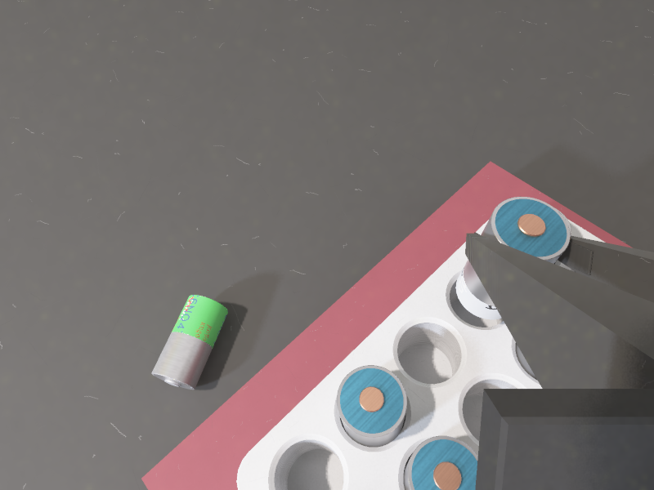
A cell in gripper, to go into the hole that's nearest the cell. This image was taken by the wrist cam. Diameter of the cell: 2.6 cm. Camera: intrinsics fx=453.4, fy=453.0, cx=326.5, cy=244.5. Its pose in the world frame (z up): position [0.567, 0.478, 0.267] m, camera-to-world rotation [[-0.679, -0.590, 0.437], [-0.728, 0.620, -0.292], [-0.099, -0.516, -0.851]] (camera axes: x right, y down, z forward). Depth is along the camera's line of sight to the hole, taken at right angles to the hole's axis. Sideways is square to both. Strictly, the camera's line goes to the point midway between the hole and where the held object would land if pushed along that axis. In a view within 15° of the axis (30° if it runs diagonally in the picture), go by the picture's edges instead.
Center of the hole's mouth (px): (481,297)
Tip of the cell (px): (486,291)
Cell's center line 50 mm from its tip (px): (530,226)
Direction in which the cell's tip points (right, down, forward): [0.00, 0.53, 0.85]
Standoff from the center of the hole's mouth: 9.9 mm
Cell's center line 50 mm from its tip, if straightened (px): (516,227)
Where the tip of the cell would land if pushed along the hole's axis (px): (481,301)
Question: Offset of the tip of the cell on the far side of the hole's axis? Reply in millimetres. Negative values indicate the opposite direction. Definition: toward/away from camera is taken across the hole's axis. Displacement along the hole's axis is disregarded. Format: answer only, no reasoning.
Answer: -1.7
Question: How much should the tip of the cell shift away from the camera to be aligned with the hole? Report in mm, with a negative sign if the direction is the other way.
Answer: 1.7
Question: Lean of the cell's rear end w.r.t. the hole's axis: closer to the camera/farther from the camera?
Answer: Farther
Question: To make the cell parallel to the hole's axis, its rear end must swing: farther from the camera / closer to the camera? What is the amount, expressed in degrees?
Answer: Closer, 3°
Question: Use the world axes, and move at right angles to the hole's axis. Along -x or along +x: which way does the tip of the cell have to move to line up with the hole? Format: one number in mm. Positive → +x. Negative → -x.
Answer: 1.4
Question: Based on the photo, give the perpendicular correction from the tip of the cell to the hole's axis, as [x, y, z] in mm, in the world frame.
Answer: [1.4, -1.3, 0.0]
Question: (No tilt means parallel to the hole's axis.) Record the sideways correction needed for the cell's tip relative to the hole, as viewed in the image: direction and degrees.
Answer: Right, 5°
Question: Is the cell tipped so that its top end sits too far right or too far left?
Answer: right
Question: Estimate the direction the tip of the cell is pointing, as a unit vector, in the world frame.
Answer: [0.06, 0.08, -1.00]
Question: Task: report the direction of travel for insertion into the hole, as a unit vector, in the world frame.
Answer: [0.00, 0.00, -1.00]
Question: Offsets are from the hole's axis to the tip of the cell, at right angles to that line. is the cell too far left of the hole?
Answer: no
